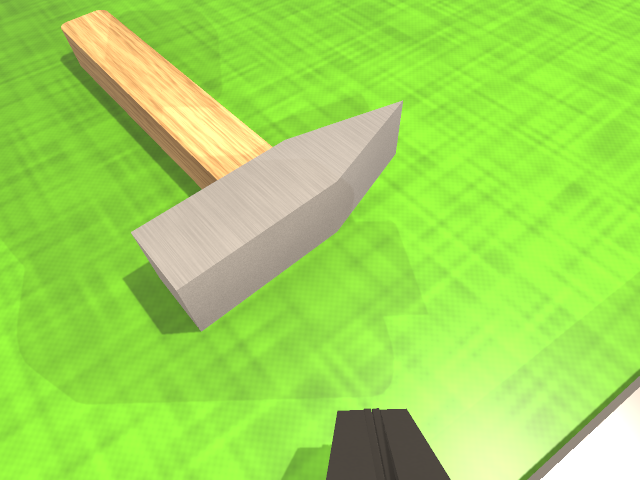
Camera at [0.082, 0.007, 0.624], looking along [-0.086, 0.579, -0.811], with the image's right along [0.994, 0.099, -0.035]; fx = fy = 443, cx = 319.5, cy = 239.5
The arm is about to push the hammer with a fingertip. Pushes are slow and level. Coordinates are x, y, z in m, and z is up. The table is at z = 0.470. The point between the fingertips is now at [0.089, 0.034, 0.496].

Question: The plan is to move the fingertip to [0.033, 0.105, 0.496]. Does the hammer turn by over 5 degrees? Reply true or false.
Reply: true

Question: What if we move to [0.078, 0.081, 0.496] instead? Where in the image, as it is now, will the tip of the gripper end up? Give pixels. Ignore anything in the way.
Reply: [345, 281]

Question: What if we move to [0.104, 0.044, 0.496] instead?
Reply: [428, 403]

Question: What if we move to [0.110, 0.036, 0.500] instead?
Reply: [456, 430]
